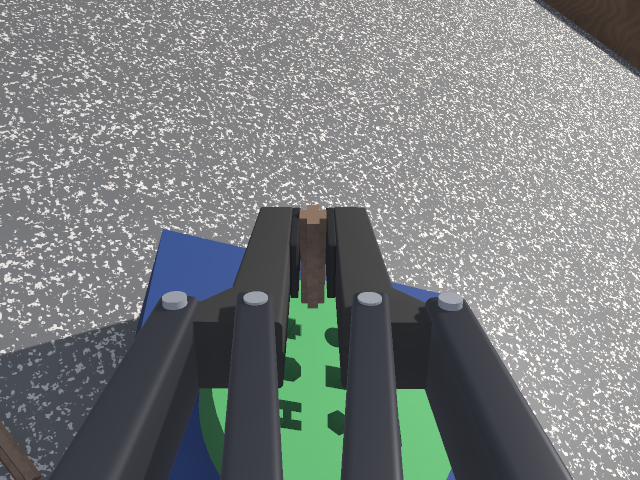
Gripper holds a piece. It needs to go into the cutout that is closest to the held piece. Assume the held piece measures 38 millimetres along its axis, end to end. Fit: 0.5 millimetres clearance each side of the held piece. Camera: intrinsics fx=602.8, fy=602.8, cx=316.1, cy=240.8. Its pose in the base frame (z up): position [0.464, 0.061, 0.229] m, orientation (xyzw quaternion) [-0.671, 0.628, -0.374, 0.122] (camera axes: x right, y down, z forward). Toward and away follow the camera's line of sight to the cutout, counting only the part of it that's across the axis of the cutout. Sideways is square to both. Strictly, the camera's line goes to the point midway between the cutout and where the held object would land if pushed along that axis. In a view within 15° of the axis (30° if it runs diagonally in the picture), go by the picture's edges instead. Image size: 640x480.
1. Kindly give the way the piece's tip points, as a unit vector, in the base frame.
[-0.02, -0.34, -0.94]

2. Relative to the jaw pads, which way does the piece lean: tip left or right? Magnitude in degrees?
0 degrees

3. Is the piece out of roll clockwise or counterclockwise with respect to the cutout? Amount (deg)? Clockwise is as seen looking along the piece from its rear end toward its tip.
Clockwise, 1 degree

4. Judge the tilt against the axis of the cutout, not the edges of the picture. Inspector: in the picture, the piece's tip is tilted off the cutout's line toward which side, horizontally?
Right

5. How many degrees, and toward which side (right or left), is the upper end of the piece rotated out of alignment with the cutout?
18° to the left

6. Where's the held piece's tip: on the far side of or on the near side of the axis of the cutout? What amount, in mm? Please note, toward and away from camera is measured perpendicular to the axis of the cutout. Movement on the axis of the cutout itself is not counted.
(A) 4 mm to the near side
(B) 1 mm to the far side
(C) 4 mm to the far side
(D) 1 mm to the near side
A

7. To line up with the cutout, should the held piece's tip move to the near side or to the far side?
Far side

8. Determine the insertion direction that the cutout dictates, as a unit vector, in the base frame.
[0.00, 0.00, -1.00]

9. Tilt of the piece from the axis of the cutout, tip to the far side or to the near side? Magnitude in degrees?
Far side, 9 degrees

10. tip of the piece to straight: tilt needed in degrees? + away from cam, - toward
-9°

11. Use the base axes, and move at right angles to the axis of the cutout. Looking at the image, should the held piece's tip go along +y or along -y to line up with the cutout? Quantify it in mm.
0 mm

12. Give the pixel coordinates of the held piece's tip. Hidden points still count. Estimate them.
[312, 299]

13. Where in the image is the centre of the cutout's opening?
[289, 328]

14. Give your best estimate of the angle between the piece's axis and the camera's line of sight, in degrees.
37 degrees

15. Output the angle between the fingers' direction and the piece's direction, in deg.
65 degrees

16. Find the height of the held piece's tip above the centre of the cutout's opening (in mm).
23 mm

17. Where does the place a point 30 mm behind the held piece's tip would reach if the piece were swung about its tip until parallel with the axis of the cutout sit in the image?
[350, 237]

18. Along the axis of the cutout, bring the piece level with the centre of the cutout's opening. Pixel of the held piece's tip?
[288, 338]
